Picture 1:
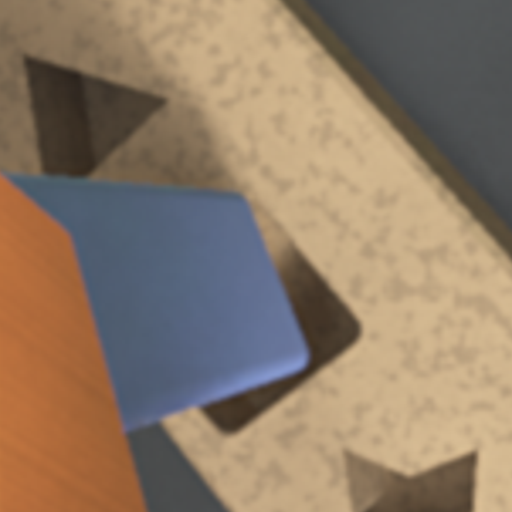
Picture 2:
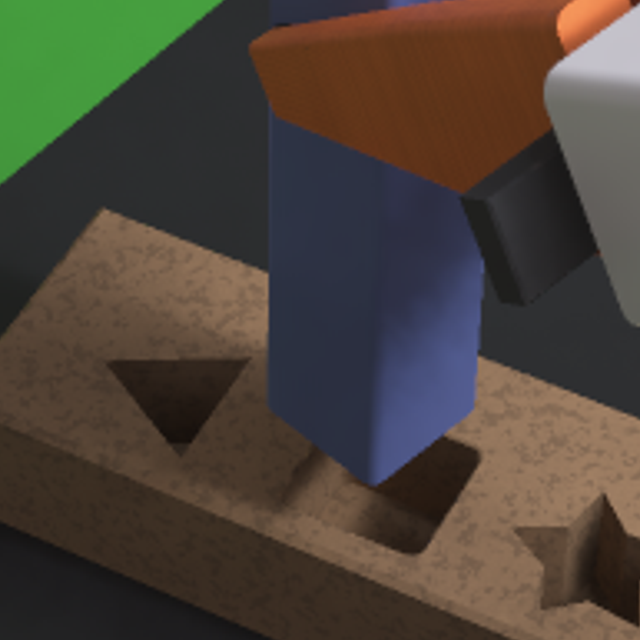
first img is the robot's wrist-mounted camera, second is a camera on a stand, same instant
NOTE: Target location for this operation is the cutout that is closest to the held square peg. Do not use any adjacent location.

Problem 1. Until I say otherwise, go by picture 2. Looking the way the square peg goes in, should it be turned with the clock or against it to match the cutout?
Against it
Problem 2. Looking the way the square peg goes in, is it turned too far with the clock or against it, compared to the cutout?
With it
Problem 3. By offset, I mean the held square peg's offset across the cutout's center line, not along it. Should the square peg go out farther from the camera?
No
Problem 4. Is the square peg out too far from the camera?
Yes
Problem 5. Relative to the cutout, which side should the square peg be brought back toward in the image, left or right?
Right
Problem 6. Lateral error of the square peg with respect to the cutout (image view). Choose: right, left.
Left
